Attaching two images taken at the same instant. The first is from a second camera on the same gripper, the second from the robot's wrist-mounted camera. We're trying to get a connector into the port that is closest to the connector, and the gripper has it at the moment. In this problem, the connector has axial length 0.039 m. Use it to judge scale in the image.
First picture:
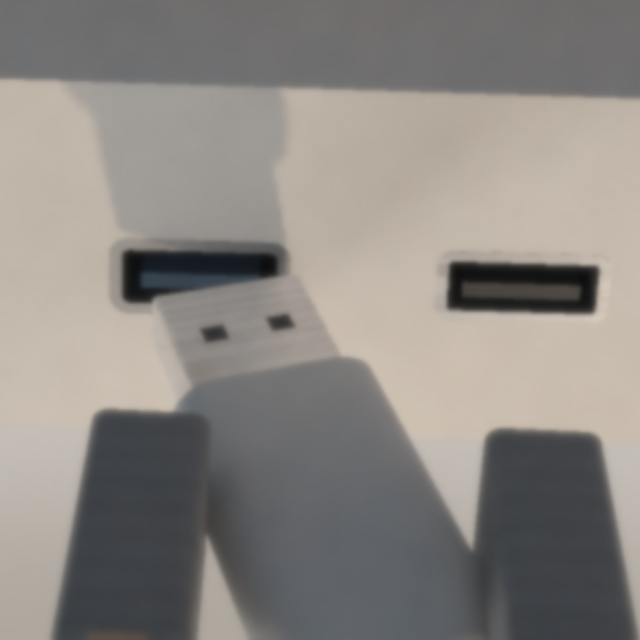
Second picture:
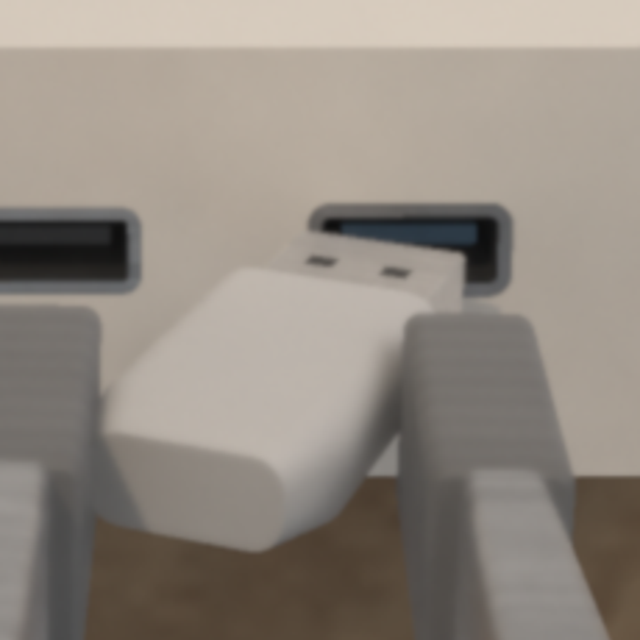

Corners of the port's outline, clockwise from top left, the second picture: (321, 216), (499, 215), (497, 283), (321, 284)
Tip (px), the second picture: (381, 271)
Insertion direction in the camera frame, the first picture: [0.00, -0.38, 0.92]
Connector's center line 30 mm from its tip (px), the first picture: (354, 580)
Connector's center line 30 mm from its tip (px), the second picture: (236, 432)
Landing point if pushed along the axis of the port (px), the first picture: (227, 279)
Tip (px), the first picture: (225, 306)
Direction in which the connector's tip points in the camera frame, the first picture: [-0.34, -0.42, 0.84]
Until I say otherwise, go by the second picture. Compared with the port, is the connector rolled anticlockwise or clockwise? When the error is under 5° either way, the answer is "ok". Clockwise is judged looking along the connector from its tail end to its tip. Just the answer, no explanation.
ok
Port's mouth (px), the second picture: (409, 250)
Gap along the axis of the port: 4 mm
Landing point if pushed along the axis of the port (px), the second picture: (378, 250)
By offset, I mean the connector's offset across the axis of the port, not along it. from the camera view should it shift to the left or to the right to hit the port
to the right
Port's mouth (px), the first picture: (199, 278)
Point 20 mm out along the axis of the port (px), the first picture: (180, 437)
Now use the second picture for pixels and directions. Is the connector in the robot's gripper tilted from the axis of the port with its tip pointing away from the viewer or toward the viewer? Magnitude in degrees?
Away, 7°
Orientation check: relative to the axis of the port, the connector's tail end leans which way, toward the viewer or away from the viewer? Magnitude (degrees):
Toward, 7°
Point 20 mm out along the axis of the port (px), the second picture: (430, 371)
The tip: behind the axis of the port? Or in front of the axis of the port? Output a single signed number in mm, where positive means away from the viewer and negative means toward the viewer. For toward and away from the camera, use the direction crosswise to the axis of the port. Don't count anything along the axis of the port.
0
